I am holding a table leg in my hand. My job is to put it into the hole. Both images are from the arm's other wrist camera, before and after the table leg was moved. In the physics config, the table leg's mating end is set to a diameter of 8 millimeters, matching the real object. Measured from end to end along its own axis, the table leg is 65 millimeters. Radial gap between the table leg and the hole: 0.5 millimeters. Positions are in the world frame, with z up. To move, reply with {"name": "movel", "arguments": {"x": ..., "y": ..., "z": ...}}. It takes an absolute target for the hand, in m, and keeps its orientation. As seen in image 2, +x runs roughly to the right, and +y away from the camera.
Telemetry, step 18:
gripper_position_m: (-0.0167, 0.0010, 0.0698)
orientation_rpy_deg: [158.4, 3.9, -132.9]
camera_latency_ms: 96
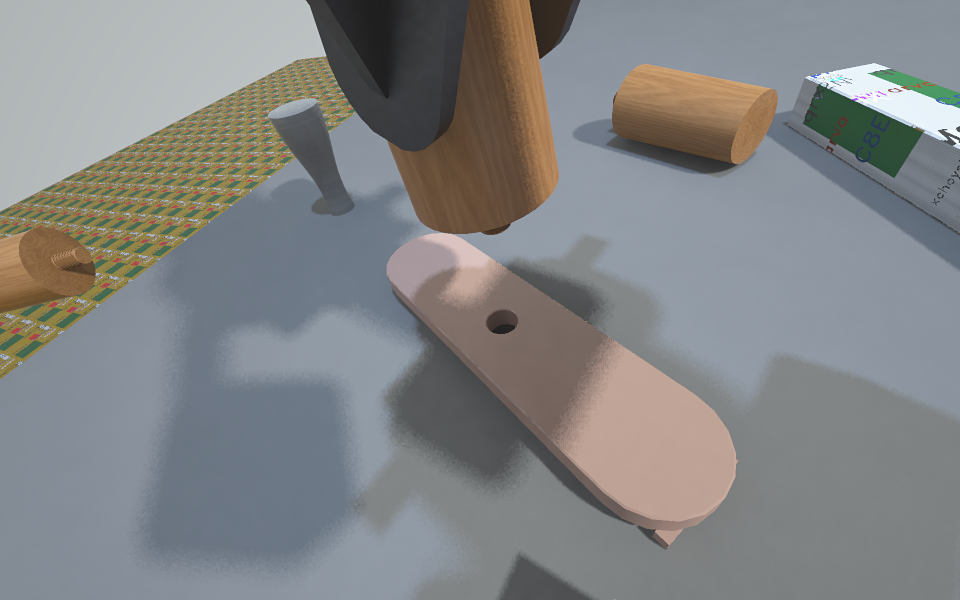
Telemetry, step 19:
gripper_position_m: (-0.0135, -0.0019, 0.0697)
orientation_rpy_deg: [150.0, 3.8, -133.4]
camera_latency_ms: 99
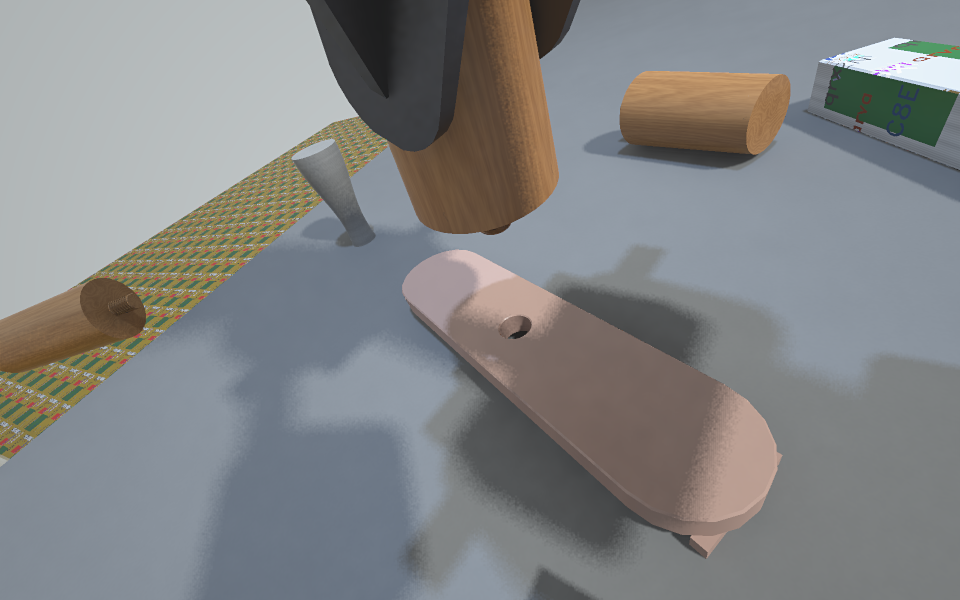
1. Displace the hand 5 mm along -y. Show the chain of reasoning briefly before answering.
Now at (-0.0135, -0.0019, 0.0697)
Move by (0.0000, -0.0050, 0.0000)
x: -0.0135 + 0.0000 = -0.0135
y: -0.0019 - 0.0050 = -0.0069
z: 0.0697 + 0.0000 = 0.0697
Answer: {"name": "movel", "arguments": {"x": -0.0135, "y": -0.0069, "z": 0.0697}}
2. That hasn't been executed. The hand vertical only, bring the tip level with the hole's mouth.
{"name": "movel", "arguments": {"x": -0.0135, "y": -0.0019, "z": 0.0395}}
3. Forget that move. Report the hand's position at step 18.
(-0.0167, 0.0010, 0.0698)
